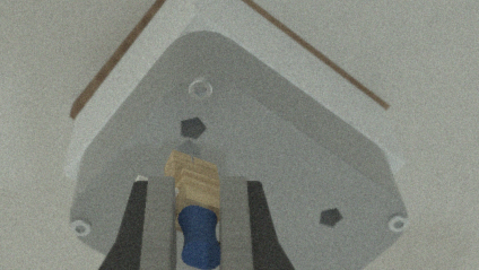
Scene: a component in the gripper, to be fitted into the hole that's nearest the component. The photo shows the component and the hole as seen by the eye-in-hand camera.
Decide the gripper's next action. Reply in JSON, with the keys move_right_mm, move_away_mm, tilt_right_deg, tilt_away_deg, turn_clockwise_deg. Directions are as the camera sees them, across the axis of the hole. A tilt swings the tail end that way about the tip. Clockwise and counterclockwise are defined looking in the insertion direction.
{"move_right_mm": 1.1, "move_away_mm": -2.2, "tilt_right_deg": -4, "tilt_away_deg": 4, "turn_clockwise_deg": 13}
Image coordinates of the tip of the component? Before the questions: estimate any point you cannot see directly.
[188, 149]
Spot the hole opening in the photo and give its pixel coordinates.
[192, 128]
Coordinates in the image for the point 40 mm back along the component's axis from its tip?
[202, 254]
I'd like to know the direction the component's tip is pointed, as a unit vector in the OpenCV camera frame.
[-0.09, -0.55, 0.83]
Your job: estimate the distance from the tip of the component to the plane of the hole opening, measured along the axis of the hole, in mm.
5.7 mm
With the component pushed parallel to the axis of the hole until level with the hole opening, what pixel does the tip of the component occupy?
[188, 136]
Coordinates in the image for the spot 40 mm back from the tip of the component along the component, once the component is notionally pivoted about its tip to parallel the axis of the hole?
[187, 267]
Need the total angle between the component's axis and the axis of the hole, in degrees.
5.9 deg
